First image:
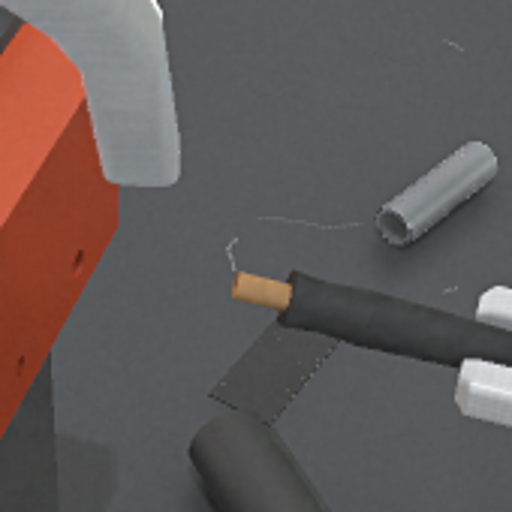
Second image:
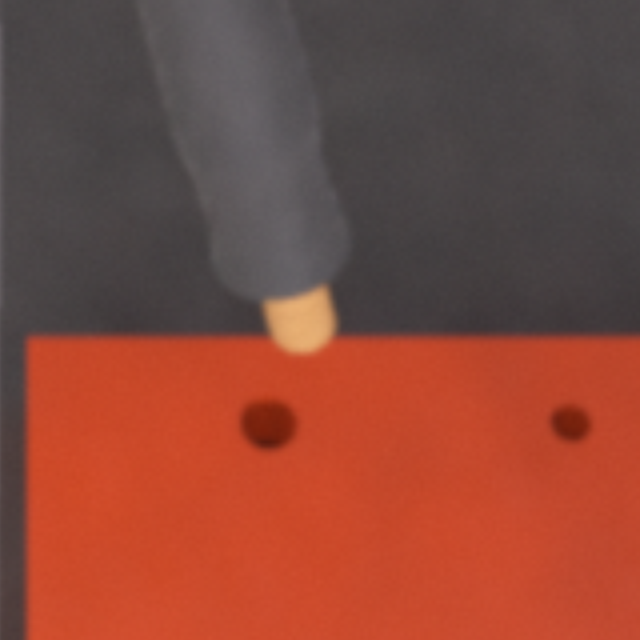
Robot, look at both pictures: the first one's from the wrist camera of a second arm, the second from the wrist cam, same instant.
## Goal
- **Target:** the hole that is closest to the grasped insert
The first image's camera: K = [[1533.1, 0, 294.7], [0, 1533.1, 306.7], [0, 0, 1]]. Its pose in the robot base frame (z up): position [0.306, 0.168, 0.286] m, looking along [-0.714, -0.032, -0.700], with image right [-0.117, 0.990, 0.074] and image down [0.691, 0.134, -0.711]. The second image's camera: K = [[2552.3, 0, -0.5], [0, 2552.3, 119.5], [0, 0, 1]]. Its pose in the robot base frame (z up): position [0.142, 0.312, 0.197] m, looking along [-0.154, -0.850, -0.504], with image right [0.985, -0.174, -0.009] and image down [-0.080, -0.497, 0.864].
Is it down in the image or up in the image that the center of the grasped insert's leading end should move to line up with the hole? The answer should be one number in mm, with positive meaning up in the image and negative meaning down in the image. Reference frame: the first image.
-2.7
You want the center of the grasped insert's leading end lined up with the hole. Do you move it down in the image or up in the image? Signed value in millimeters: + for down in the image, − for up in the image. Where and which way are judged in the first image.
2.7
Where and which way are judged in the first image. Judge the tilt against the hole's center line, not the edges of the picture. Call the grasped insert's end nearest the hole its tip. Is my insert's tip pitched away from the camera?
No.
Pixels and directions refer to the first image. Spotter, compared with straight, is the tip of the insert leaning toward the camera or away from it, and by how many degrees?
Toward the camera, 20.3°
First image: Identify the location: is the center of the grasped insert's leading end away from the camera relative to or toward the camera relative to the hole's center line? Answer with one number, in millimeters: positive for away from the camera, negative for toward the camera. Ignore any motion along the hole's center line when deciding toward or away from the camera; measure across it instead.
-3.4
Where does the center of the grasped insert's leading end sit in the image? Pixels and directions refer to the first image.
[235, 284]
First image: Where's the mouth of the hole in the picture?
[78, 263]
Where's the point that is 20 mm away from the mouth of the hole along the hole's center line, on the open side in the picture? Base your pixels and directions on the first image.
[197, 293]
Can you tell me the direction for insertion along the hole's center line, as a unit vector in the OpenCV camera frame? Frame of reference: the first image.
[-0.96, -0.24, 0.14]
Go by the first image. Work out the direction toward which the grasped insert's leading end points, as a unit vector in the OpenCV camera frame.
[-0.95, -0.24, -0.21]
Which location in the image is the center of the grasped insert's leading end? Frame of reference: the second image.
[303, 328]
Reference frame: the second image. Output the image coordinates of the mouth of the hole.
[268, 423]
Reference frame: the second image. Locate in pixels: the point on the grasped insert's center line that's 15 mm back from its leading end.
[262, 183]
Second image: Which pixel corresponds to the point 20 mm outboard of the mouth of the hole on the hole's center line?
[287, 312]
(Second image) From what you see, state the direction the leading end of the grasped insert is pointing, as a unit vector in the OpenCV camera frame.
[0.26, 0.69, 0.68]
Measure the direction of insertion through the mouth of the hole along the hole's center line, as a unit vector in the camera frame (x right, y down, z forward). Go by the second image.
[0.02, 0.50, 0.86]
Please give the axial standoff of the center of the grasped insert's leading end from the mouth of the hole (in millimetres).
26.2 mm
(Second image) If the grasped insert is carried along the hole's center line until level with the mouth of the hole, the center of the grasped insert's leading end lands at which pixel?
[276, 474]
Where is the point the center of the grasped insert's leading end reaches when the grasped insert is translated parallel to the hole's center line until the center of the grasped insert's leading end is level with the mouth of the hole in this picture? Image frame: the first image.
[76, 245]
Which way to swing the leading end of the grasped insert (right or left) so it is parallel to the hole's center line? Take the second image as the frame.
left
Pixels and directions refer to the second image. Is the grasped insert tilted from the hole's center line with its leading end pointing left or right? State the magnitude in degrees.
right, 16.7°
